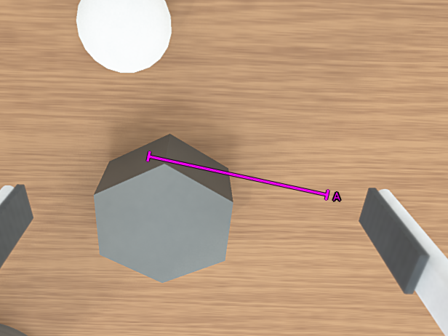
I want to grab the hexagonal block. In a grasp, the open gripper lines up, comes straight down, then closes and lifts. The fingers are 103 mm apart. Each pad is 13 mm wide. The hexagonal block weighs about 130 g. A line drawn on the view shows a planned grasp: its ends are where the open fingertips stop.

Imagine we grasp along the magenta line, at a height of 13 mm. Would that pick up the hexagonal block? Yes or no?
No
